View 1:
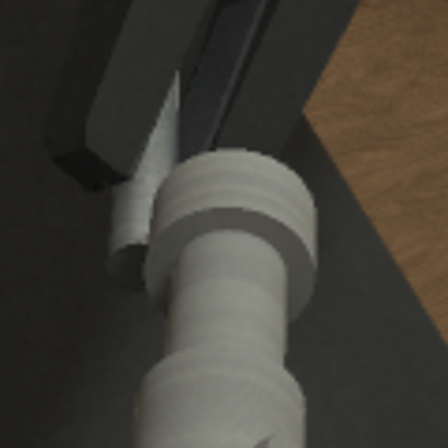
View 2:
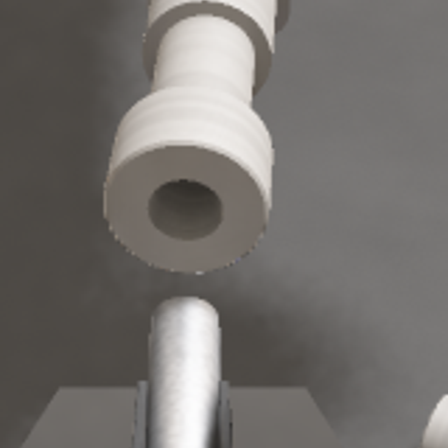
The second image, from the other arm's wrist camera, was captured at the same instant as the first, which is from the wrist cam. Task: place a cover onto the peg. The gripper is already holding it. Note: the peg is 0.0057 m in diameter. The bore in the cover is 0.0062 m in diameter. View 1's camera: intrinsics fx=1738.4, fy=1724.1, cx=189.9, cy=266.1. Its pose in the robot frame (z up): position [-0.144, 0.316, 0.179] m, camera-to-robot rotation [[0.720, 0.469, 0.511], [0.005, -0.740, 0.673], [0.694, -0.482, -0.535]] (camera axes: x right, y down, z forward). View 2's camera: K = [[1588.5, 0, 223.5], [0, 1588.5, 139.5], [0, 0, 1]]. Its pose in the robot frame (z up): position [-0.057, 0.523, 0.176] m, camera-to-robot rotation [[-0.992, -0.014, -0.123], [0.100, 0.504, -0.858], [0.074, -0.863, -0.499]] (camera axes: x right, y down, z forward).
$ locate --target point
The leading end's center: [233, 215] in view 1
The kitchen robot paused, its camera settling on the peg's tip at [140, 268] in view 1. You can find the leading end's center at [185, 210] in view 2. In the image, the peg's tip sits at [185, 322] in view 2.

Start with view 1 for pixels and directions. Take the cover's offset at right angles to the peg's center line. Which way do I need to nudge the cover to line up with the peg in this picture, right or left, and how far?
Left, 7.8 mm
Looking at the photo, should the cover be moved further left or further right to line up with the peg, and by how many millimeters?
Further left, 7.8 mm
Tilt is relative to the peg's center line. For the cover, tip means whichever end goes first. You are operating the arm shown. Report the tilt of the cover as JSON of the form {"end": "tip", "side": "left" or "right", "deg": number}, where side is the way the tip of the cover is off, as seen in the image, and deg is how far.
{"end": "tip", "side": "right", "deg": 3}
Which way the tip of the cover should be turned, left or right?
It should be turned to the left.
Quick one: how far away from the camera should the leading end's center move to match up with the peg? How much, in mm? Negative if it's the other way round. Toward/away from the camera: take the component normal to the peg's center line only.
+7.4
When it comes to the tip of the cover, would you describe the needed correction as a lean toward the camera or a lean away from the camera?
Toward
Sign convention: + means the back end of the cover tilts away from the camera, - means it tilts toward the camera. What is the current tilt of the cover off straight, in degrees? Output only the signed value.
-3
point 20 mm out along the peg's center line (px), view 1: [131, 437]
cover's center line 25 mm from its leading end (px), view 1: [219, 420]
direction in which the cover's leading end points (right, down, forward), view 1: [0.06, -0.61, 0.79]
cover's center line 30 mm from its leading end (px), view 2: [211, 23]
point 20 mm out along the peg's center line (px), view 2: [187, 182]
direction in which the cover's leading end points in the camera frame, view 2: [-0.06, 0.57, -0.82]
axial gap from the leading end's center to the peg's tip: 1.4 mm
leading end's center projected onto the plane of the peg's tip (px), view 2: [185, 221]
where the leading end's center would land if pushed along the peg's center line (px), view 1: [233, 204]
